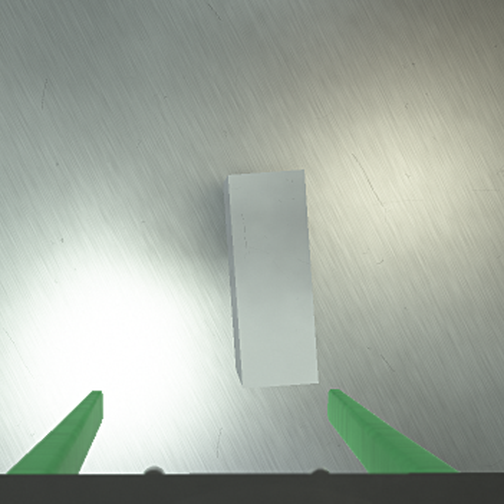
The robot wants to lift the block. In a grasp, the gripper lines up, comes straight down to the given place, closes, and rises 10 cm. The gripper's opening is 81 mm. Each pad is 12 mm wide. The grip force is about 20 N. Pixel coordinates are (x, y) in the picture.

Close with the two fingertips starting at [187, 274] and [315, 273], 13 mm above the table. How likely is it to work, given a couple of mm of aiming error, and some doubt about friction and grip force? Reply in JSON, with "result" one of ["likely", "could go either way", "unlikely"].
{"result": "likely"}
